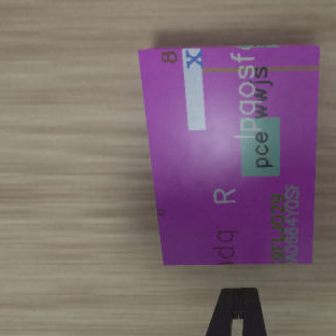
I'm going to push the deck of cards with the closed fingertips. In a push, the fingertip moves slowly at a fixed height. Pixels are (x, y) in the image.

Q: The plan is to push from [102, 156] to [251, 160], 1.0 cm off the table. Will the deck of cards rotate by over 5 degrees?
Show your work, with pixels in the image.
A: In the image, it goes mostly right.
The center of mass is at [234, 159].
The push's line passes through the center of mass.
Pushing right, through the center of mass, slides it with almost no turn.
Answer: No.
